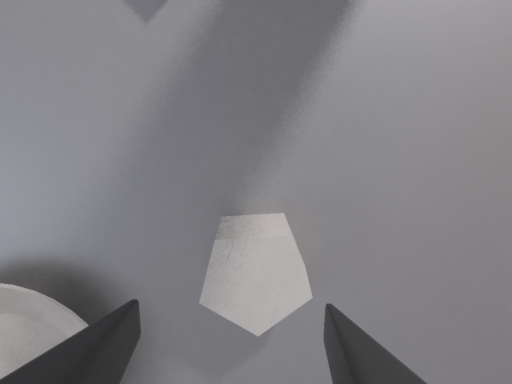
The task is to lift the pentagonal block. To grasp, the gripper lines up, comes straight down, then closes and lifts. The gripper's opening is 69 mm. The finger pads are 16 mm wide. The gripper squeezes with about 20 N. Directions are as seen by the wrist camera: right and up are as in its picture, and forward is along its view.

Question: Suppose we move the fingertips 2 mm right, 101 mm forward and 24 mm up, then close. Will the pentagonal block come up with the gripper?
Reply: Yes.

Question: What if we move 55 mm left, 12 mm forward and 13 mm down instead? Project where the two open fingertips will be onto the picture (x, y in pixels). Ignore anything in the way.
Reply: [14, 340] and [183, 344]

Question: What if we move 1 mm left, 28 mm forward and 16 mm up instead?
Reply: [156, 260] and [310, 263]
